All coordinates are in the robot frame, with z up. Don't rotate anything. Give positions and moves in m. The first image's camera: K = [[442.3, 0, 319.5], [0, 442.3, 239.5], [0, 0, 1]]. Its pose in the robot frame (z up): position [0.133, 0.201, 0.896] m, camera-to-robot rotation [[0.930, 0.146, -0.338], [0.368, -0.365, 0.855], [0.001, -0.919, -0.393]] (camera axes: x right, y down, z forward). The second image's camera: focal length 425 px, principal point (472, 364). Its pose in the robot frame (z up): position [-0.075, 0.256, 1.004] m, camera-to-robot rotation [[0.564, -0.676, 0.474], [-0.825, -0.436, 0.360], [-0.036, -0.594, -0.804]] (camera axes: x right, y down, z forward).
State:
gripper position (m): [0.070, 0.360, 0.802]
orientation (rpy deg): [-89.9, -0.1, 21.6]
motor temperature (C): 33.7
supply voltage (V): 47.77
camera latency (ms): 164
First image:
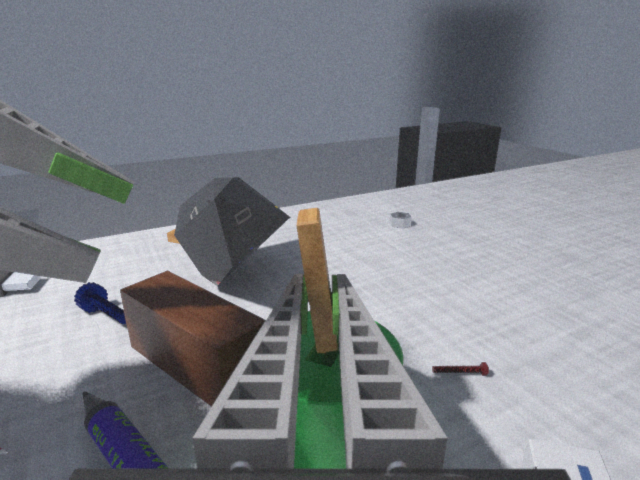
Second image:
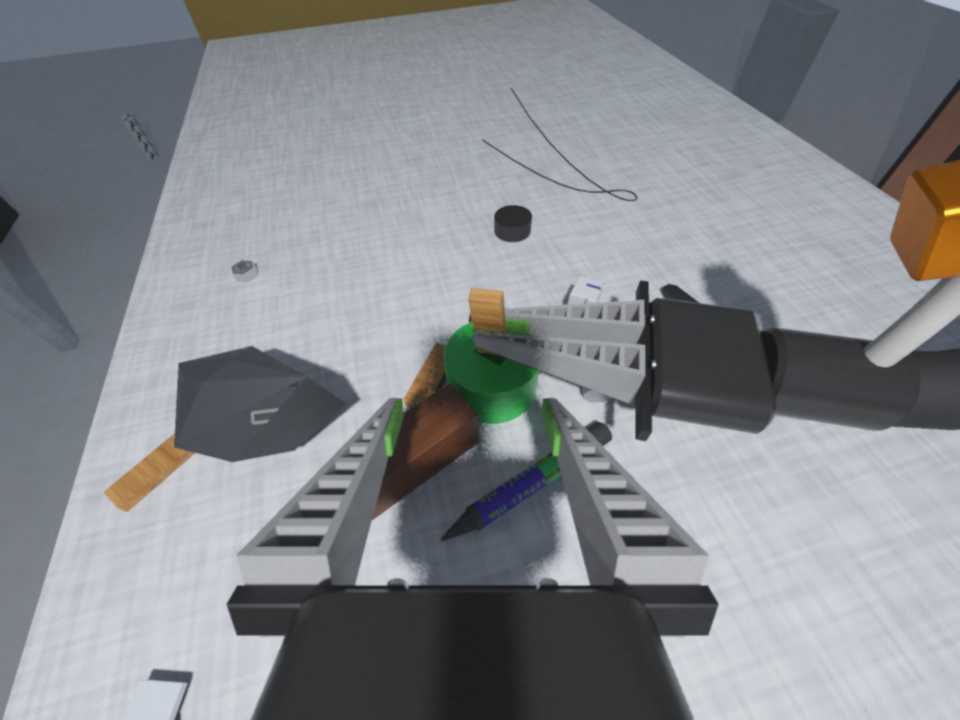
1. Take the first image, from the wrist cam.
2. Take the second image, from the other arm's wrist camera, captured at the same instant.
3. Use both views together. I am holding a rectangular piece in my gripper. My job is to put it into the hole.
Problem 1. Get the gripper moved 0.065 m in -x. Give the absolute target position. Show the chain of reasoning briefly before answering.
Now at [0.070, 0.360, 0.802]
Move by [-0.065, 0.000, 0.000]
x: 0.070 - 0.065 = 0.005
y: 0.360 + 0.000 = 0.360
z: 0.802 + 0.000 = 0.802
Final answer: [0.005, 0.360, 0.802]

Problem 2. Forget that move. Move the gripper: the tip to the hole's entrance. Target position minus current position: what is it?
[0.000, 0.001, -0.005]
